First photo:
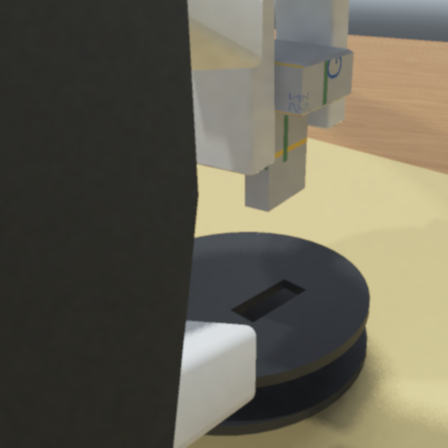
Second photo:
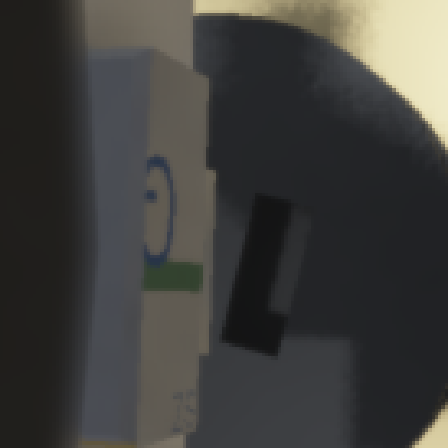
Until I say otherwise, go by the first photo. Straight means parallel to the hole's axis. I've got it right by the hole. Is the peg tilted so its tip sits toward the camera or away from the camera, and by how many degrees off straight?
Tip toward the camera, 2°
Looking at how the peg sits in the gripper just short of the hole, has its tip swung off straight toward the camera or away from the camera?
Its tip has swung 2° toward the camera.
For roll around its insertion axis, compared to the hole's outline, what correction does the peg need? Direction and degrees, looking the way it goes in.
Clockwise 14°
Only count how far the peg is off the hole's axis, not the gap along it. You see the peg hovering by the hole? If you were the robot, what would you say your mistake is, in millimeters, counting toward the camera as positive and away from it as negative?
-1.3 mm
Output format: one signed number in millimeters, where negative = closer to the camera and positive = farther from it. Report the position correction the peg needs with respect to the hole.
-1.3
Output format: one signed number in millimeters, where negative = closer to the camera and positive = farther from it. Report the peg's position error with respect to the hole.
1.3
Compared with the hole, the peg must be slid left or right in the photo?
Left
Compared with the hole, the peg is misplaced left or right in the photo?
Right
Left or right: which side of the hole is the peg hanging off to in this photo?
right
